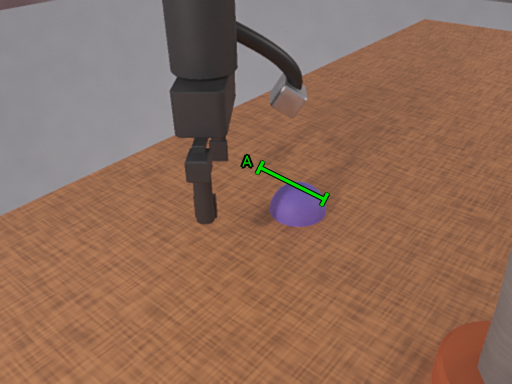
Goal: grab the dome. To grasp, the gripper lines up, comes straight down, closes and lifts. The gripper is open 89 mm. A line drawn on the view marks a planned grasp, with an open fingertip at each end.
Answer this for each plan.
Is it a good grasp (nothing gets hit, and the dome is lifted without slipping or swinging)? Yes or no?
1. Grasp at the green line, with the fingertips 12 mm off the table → No
